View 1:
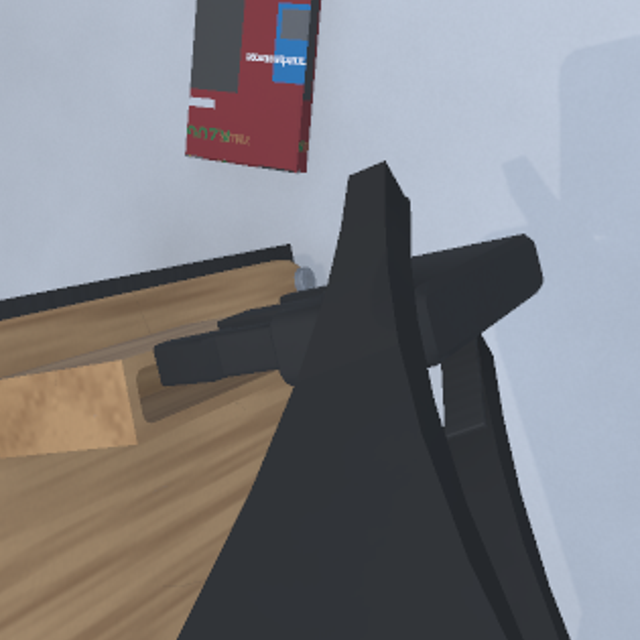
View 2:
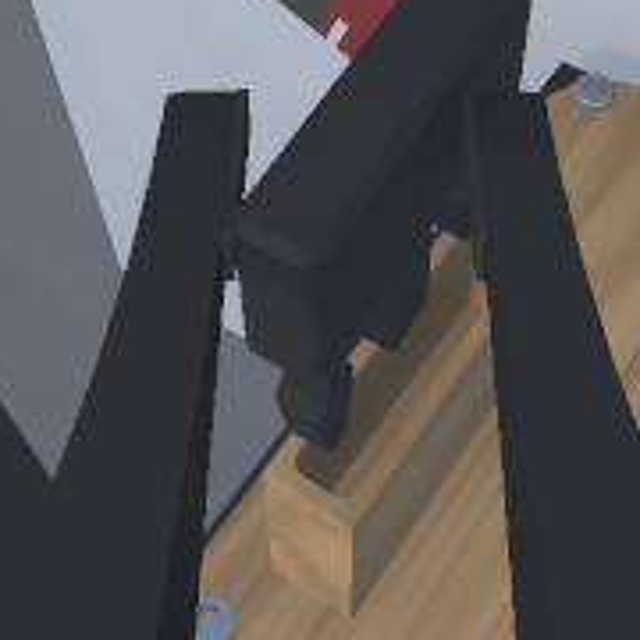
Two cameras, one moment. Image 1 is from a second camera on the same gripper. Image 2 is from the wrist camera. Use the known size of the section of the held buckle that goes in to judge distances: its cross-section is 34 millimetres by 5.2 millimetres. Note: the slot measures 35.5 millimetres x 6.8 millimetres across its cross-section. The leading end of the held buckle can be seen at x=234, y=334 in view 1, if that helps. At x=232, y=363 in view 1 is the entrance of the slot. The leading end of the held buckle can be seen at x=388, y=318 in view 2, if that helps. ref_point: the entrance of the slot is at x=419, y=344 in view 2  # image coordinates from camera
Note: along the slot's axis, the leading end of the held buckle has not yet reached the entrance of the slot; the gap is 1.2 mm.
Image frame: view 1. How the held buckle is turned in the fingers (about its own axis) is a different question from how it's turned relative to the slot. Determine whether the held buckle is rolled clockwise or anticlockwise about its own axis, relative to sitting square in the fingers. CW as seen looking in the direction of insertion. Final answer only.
Clockwise
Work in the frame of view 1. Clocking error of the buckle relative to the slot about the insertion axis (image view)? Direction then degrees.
CCW 3.2 deg
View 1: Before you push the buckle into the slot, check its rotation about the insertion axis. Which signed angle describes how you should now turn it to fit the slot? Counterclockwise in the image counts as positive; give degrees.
-3.2°
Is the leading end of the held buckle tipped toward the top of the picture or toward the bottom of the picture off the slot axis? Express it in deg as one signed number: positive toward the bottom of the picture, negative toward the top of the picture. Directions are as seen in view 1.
+0.5
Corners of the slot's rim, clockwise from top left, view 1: x=134, y=370, x=298, y=315, x=307, y=358, x=144, y=426
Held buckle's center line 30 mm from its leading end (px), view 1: x=424, y=300
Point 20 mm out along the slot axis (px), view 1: x=354, y=345
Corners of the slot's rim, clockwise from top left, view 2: x=481, y=205, x=536, y=235, x=347, y=505, x=288, y=466
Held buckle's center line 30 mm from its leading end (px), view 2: x=393, y=140
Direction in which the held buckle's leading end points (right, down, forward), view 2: [0.00, 0.65, 0.76]
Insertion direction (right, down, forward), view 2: [-0.01, 0.65, 0.76]
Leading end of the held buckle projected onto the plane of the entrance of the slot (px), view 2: x=387, y=324
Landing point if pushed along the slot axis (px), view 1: x=227, y=335
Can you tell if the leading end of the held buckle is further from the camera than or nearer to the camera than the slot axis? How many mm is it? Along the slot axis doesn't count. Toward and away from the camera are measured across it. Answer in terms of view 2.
Further, 2 mm
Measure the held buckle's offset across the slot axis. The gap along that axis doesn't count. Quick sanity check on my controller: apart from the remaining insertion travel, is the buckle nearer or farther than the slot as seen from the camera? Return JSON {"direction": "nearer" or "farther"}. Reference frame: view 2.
{"direction": "farther"}
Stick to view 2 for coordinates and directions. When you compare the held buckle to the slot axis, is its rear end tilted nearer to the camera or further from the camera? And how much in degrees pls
0.0°
